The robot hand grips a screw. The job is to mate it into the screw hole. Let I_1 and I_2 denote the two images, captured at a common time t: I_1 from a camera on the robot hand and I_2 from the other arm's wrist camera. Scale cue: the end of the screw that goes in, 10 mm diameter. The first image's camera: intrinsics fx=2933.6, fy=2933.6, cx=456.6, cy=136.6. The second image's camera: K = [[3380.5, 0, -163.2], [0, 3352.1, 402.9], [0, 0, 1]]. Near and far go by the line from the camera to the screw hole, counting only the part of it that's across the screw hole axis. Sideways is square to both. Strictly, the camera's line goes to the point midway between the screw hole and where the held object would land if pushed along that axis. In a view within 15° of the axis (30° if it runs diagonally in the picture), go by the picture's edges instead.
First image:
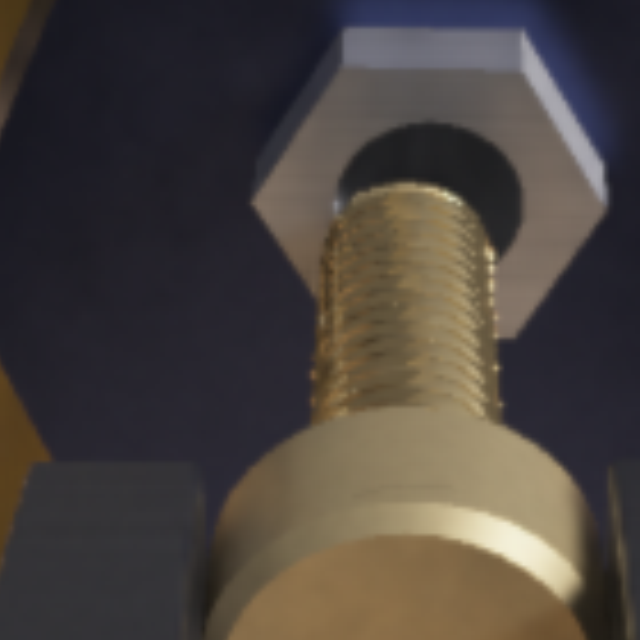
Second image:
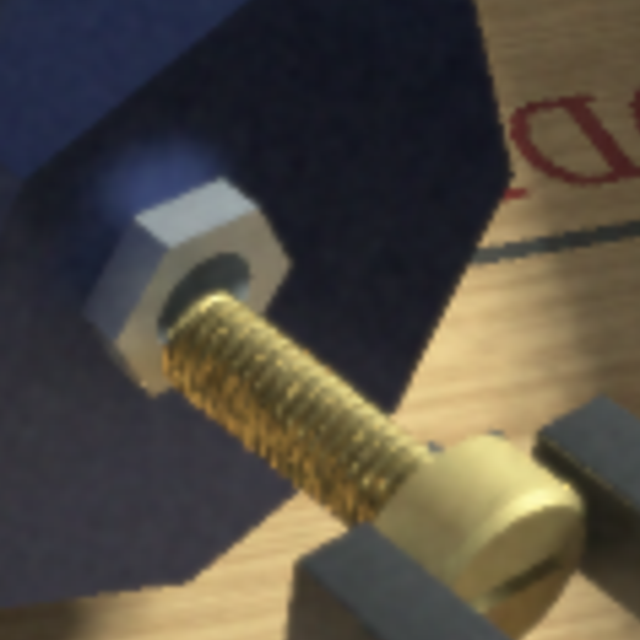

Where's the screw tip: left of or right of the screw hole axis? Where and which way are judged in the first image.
Left
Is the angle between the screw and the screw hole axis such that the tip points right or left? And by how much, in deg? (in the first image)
Left, 1°
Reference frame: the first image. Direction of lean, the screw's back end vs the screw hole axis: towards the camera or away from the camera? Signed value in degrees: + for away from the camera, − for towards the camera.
-1
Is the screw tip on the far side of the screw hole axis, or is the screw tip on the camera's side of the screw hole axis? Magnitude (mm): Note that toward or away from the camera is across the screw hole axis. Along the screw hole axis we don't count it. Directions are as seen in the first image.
Far side, 2.5 mm
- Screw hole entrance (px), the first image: (429, 205)
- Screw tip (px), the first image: (405, 254)
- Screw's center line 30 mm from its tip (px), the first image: (406, 562)
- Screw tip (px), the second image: (199, 337)
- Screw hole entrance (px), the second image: (204, 303)
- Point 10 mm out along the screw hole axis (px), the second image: (276, 363)
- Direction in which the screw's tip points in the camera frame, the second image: [-0.59, -0.54, 0.60]
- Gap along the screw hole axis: 1.3 mm
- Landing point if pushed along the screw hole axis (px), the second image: (190, 329)
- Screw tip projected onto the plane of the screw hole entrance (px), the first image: (405, 243)
